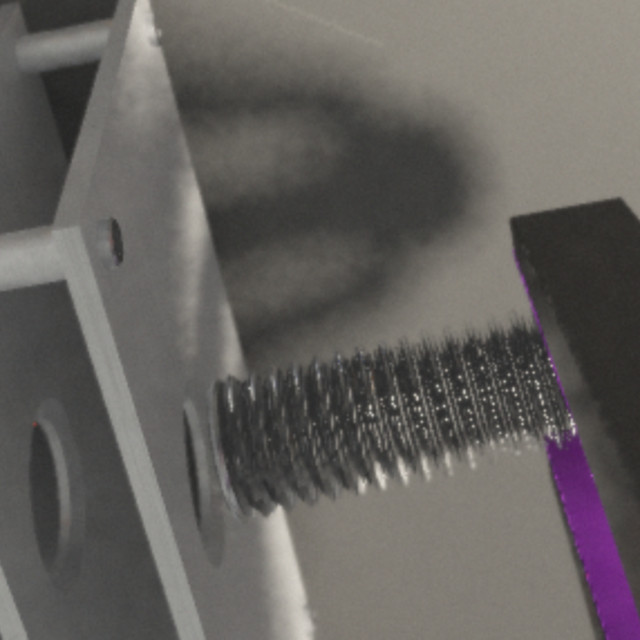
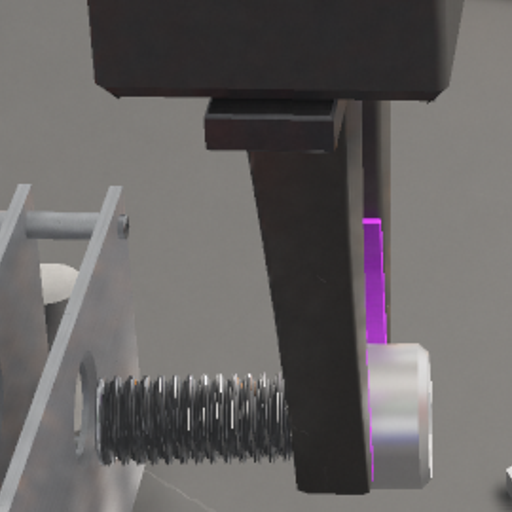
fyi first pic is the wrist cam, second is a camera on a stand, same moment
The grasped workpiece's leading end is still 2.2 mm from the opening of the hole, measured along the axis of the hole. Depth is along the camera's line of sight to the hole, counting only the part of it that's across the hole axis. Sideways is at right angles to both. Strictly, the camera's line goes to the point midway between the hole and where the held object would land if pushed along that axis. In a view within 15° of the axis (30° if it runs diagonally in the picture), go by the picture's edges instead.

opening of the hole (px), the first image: (205, 467)
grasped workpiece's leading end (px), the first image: (225, 449)
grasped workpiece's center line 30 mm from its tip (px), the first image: (482, 390)
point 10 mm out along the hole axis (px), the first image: (292, 452)
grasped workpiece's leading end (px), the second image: (100, 420)
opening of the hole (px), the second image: (86, 410)
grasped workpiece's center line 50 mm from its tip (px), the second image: (389, 416)
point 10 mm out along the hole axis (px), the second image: (143, 412)
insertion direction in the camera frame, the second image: [-0.99, -0.01, 0.15]
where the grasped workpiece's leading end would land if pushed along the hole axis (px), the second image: (87, 420)
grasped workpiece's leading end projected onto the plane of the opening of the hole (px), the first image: (205, 453)

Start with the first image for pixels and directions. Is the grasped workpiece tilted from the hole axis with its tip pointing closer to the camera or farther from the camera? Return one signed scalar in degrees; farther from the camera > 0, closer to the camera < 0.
3

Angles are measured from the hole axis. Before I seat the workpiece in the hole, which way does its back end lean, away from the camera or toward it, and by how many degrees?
Toward the camera, by 3 degrees.

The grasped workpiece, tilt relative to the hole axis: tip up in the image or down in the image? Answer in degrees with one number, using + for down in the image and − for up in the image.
3

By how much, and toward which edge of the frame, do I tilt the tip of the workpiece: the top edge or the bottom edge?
3° toward the top edge

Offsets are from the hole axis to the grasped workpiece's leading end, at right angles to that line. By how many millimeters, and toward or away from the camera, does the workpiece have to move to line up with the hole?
1.6 mm toward the camera.

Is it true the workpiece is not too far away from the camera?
No
